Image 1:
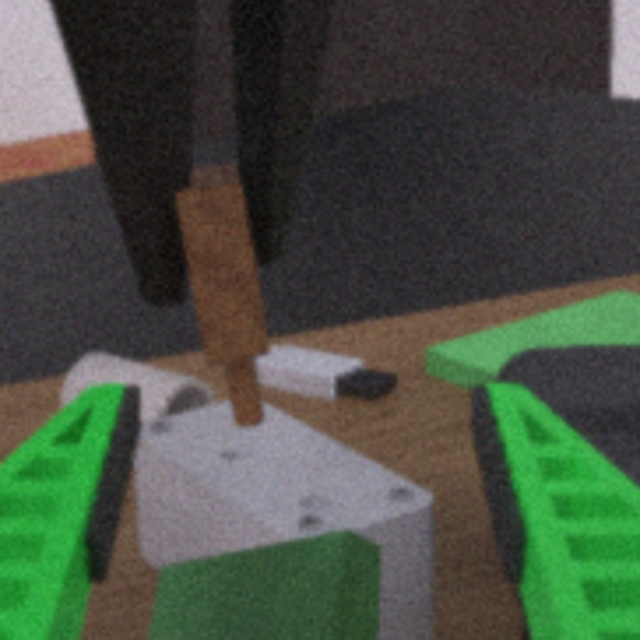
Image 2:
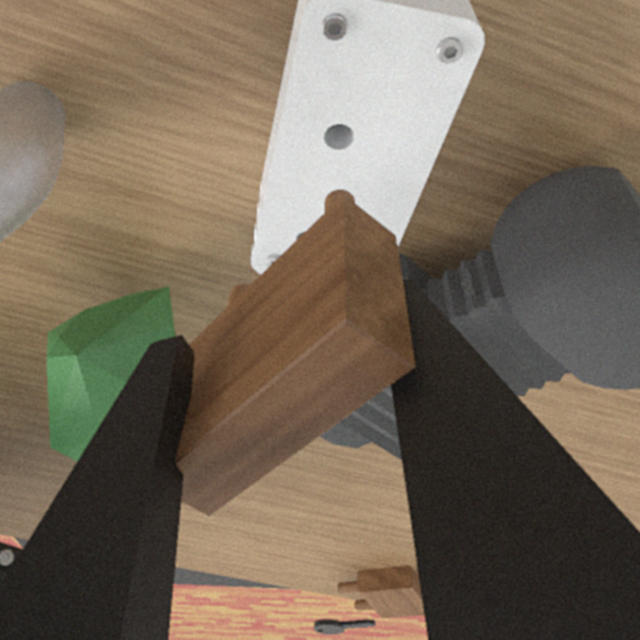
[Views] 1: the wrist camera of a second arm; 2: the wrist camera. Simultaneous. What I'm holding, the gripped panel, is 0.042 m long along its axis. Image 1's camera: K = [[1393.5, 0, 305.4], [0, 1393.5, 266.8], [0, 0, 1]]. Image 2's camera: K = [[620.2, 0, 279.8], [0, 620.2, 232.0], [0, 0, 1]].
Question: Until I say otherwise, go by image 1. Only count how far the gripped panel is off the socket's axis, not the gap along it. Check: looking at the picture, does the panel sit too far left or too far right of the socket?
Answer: Too far left

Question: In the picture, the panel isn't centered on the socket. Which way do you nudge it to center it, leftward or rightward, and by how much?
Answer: Rightward, 4.3 mm

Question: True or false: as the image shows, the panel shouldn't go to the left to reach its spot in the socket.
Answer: True

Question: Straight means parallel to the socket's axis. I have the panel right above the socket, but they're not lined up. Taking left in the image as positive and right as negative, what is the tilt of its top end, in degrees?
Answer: 7°

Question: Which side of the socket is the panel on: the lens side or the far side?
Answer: the lens side

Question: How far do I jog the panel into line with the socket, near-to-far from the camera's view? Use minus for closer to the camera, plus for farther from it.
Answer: +4.2 mm

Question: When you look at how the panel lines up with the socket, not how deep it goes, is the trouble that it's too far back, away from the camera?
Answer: No

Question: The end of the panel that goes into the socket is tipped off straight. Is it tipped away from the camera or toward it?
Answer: toward

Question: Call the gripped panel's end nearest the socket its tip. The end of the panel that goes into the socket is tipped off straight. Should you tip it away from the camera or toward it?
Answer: away
